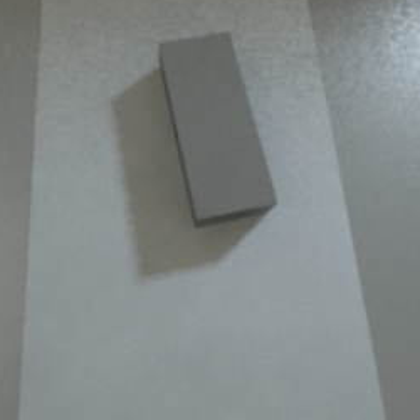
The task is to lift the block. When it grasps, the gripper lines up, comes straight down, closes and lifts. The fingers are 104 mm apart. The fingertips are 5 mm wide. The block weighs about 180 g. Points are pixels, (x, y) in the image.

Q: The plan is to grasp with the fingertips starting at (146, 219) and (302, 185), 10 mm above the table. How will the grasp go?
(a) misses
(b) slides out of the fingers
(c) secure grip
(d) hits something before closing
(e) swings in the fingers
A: c
